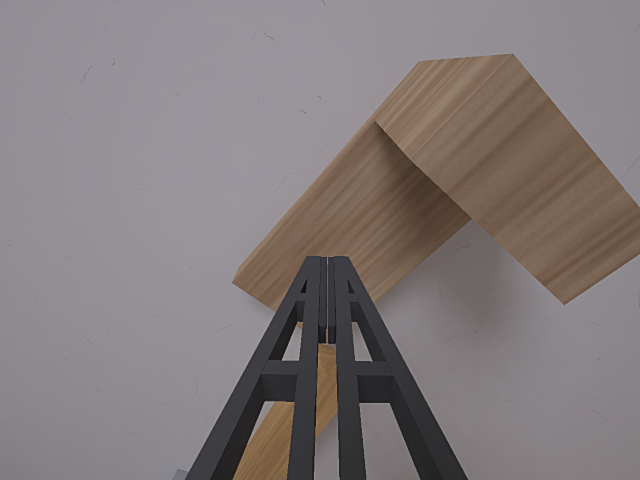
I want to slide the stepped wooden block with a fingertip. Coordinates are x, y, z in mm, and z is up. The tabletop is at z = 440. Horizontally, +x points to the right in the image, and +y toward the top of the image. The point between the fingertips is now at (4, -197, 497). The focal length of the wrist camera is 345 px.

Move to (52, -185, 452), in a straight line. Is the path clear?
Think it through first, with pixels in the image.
Path of the gripper's tip: (327, 264) to (450, 181)
Height above the table: 57 mm to 12 mm
After 42 mm, a finger hits the stepped wooden block at (517, 259).
Answer: No.
